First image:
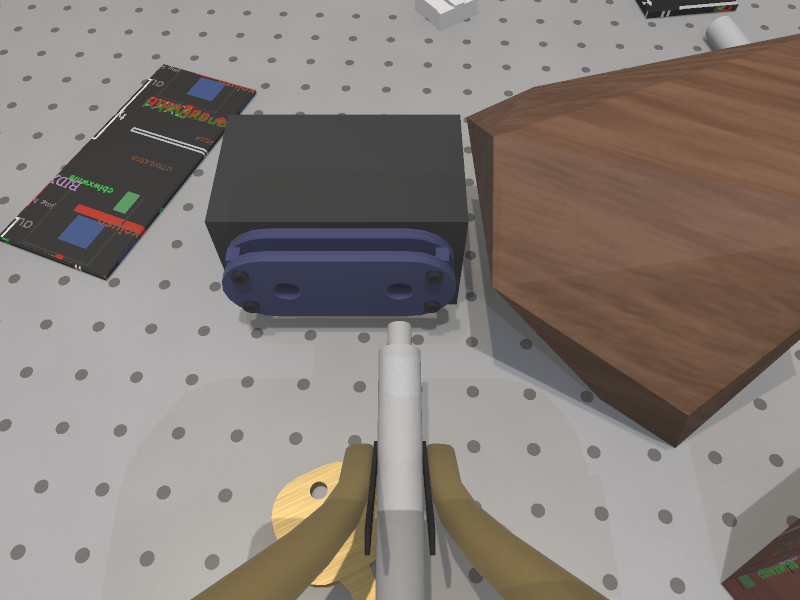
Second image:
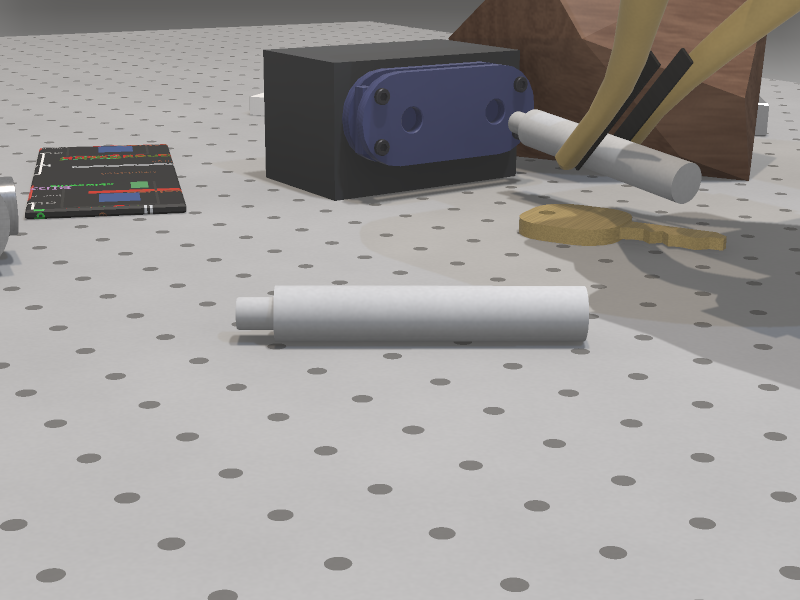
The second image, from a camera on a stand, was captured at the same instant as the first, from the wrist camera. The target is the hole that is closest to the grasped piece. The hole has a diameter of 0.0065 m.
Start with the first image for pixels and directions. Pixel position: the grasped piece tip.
[399, 325]
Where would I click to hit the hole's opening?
[399, 291]
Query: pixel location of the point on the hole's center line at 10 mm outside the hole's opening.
[399, 327]
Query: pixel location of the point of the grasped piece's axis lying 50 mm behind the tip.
[400, 554]
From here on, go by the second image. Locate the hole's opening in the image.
[495, 111]
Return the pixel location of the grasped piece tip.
[516, 121]
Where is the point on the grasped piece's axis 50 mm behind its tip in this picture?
[653, 171]
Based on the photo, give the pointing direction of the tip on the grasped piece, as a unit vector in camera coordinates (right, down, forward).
[-0.57, -0.34, 0.75]
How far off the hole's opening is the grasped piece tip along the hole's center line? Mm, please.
8.7 mm
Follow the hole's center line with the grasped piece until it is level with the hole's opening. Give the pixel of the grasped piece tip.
[495, 117]
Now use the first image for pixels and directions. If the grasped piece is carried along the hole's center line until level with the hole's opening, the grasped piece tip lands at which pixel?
[399, 295]
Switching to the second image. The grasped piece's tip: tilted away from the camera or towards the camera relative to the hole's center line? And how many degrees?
towards, 2°
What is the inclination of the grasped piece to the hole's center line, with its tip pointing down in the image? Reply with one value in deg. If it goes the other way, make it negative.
-5
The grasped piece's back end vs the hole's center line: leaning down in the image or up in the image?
down
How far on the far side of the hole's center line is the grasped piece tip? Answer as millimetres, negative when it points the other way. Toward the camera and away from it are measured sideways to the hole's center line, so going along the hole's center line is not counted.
0.3
